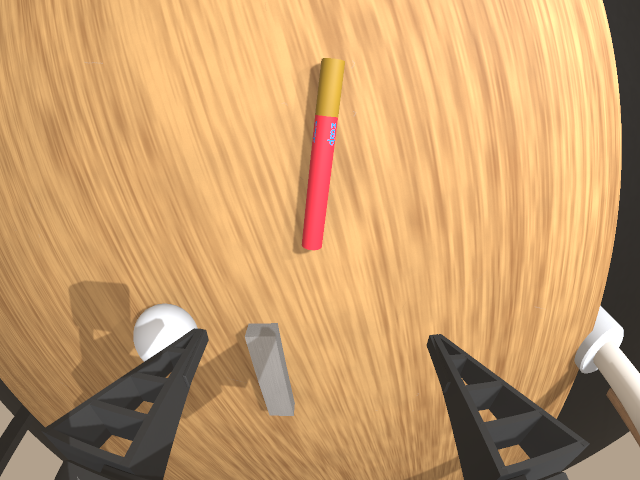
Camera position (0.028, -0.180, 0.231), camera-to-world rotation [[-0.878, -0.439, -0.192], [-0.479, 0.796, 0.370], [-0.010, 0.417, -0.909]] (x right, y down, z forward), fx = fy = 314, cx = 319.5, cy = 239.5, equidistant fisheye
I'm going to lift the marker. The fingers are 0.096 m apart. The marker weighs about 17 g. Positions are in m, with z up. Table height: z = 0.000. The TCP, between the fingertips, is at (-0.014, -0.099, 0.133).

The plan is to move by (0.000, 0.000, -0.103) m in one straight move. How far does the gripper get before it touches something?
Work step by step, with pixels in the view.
Path of the gripper's tip: (317, 341) to (320, 239)
Height above the table: 0.133 m to 0.030 m
Nothing is in the way.
Answer: All the way
